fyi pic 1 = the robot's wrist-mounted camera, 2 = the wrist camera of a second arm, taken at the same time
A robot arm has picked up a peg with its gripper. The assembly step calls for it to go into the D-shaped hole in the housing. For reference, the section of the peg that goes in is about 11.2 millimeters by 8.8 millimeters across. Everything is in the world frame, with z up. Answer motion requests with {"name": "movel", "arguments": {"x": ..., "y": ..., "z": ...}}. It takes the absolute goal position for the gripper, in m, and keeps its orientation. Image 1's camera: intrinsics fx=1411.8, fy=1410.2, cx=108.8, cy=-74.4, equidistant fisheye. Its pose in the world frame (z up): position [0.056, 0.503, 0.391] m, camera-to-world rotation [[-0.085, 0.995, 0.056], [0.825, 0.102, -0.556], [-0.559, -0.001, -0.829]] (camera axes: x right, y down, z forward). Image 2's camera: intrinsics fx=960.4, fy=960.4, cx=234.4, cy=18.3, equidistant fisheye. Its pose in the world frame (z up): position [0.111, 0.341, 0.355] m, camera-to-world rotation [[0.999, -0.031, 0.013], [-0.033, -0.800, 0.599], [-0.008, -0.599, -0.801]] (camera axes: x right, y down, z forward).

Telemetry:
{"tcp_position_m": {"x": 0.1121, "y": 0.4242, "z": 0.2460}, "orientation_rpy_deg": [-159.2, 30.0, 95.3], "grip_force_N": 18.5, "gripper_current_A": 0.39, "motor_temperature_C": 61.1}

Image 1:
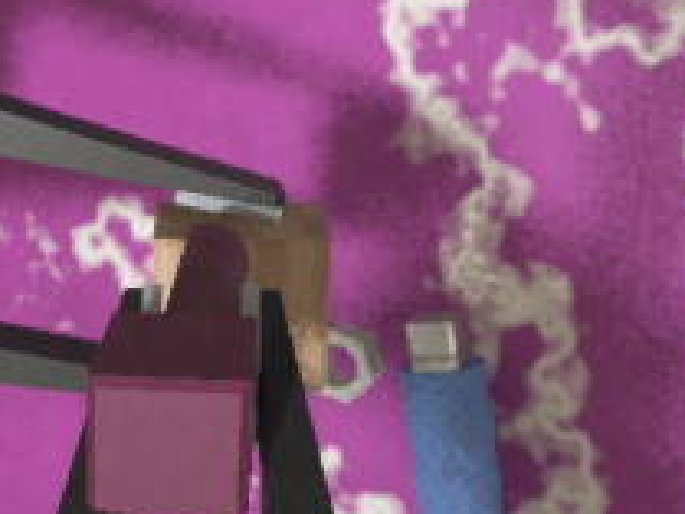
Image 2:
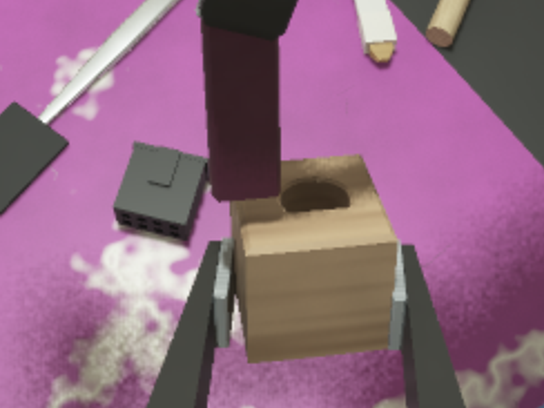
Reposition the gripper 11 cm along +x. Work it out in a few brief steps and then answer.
Now at {"x": 0.1121, "y": 0.4242, "z": 0.2460}
Move by {"x": 0.1100, "y": 0.0000, "z": 0.0000}
x: 0.1121 + 0.1100 = 0.2221
y: 0.4242 + 0.0000 = 0.4242
z: 0.2460 + 0.0000 = 0.2460
So: {"name": "movel", "arguments": {"x": 0.2221, "y": 0.4242, "z": 0.2460}}

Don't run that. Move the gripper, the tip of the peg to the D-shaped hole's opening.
{"name": "movel", "arguments": {"x": 0.1238, "y": 0.4260, "z": 0.2380}}
